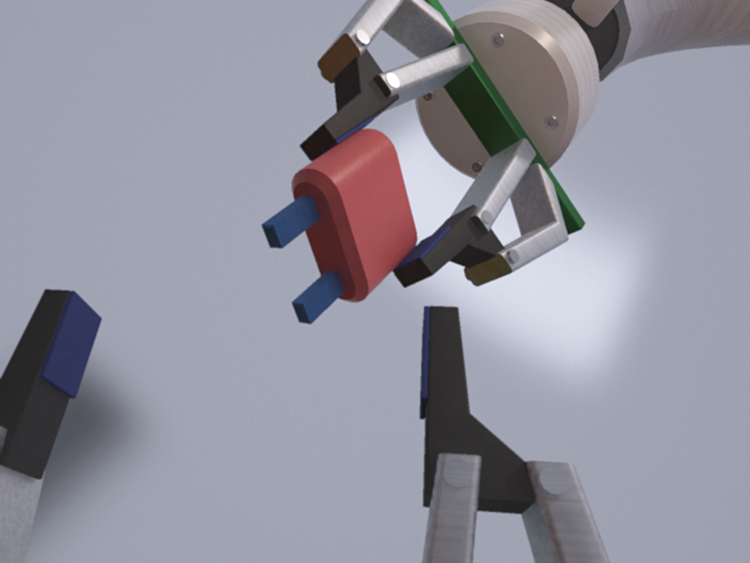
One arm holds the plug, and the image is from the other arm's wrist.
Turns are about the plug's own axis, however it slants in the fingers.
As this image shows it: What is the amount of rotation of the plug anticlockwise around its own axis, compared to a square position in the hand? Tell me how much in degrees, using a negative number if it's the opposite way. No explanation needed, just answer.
-26
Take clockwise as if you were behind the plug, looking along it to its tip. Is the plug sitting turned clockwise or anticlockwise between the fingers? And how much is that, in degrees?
26° anticlockwise
